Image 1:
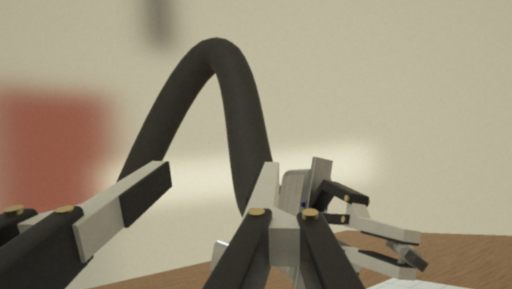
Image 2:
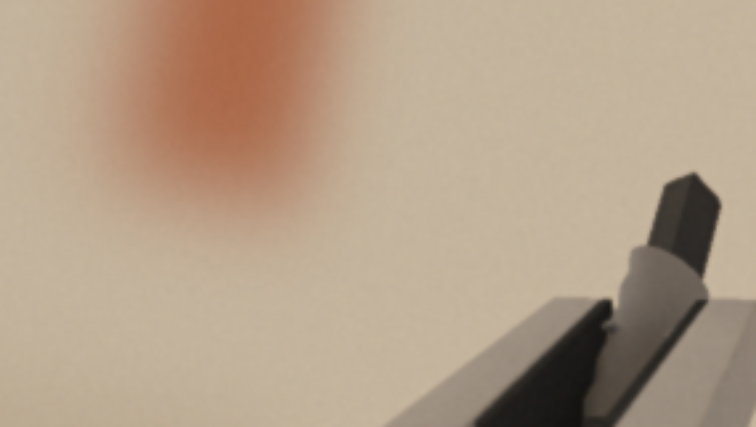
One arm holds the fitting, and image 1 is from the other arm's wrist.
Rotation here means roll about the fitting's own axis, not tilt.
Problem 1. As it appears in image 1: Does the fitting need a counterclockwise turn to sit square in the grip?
yes
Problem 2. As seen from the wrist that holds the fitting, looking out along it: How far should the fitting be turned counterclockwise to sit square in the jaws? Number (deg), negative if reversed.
-27.1
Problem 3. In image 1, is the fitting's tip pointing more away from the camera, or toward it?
toward
